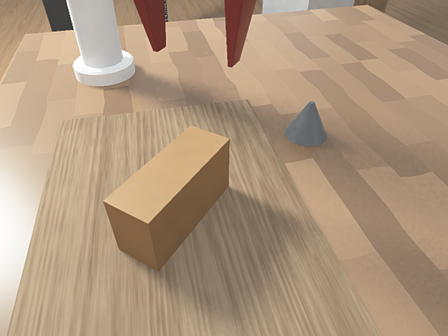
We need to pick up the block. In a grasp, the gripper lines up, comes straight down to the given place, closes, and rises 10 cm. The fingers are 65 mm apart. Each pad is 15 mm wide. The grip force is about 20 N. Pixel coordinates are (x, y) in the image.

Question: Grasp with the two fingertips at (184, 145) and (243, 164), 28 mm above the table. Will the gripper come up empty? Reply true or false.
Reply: false
